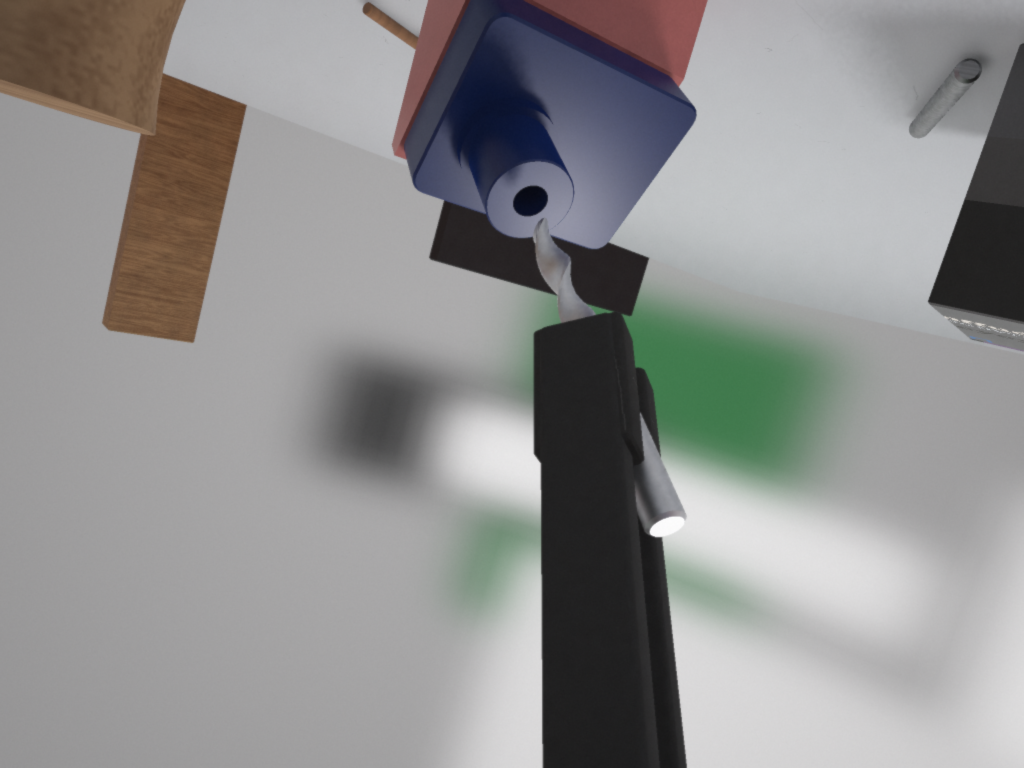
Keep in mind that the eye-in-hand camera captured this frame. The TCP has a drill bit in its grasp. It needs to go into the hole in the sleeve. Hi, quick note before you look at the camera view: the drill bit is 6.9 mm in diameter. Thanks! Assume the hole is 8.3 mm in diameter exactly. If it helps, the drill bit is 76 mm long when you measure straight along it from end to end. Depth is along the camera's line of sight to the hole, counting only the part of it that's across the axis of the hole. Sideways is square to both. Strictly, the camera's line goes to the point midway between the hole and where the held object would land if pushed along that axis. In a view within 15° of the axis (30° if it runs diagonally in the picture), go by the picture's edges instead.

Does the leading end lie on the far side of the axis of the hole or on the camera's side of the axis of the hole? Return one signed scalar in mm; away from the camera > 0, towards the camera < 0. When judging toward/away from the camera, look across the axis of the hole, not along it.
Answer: 0.0
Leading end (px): [540, 230]
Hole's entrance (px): [530, 201]
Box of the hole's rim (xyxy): [512, 185, 548, 216]
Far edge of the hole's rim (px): [536, 214]
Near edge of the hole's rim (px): [524, 187]
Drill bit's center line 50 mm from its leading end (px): [613, 401]
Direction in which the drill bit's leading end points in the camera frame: [-0.23, -0.73, 0.64]
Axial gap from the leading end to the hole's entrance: 10.8 mm
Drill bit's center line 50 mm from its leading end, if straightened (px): [613, 401]
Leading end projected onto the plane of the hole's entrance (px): [528, 202]
